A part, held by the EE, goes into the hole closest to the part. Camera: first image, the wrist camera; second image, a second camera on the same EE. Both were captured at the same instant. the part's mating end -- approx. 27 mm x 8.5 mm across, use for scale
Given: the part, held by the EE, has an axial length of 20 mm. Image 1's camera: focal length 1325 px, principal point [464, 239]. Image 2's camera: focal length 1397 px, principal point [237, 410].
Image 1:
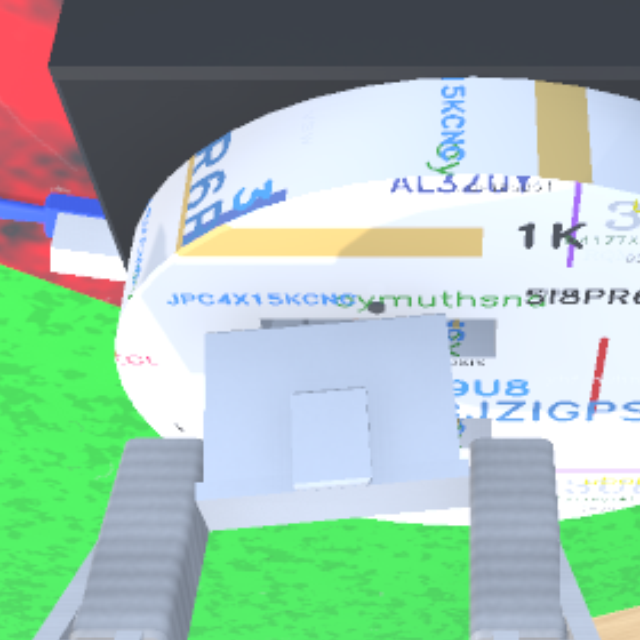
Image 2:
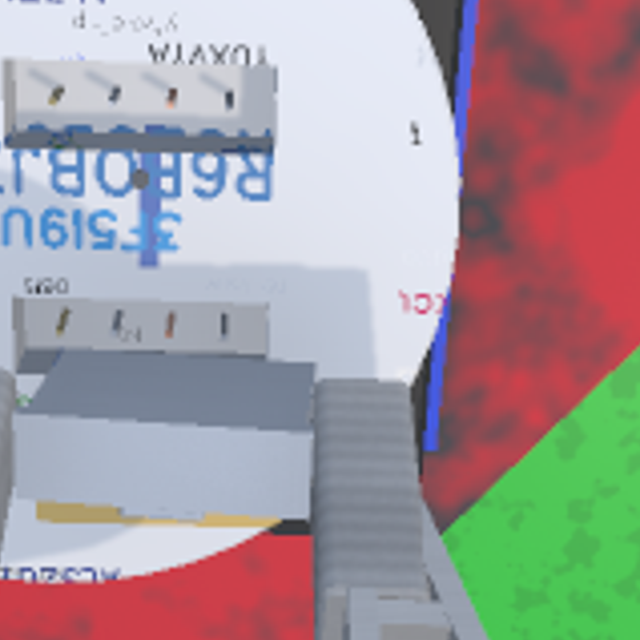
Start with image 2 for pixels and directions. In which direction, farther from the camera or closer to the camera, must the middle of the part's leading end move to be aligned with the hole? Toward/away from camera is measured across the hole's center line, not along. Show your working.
Image 2: leading end at [189, 391], hole at [140, 339]
Image 1: leading end at [329, 339], hole at [380, 338]
Let g be the gap along the axis, d the offset away from image 2's camera, and s the offset to the right in image 2
s ≈ 6.1 mm
In image 2 it looks 4.4 mm out along the axis: 0.38 g + 0.93 d - 0.05 s = 4.4
In image 1 it looks 0.3 mm out along the axis: 0.86 g - 0.5 d - 0.03 s = 0.3
Solving: g = 2.8 mm, d = 3.9 mm
So: closer
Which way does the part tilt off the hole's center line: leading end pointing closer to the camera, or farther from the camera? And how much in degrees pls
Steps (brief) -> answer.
Leading end at [189, 391]
10 mm back along its center line: [176, 426]
If it were straight, that would be at [185, 431]
The difference has a component of 2.6 px closer to the camera
At about 8.9 px/mm, that's 2.6 / 8.9 = 0.3 mm
Its tail end leans asin(0.3 / 10) = 2° that way, so its leading end points farther from the camera
So: farther, 2°
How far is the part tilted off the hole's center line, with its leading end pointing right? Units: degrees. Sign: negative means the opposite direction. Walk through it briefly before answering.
Leading end at [189, 391]
10 mm back along its center line: [176, 426]
If it were straight, that would be at [185, 431]
The difference has a component of 10.0 px left
At about 9.86 px/mm, that's 10.0 / 9.86 = 1.0 mm
Its tail end leans asin(1.0 / 10) = 6° that way, so its leading end points right
So: 6
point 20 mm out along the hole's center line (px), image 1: [373, 495]
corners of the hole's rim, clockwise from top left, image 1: [259, 319], [496, 319], [495, 357], [269, 357]
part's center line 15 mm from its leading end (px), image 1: [334, 461]
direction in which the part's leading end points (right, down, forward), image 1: [-0.10, -0.84, 0.53]
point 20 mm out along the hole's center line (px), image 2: [124, 417]
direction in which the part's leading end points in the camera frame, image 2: [0.11, -0.37, 0.92]
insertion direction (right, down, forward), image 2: [0.01, -0.42, 0.91]
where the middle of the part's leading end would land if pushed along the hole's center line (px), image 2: [190, 381]
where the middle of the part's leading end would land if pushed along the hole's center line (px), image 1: [330, 318]
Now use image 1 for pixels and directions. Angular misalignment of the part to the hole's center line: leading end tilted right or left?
left
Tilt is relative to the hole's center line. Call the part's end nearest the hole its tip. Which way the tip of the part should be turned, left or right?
It should be turned to the right.
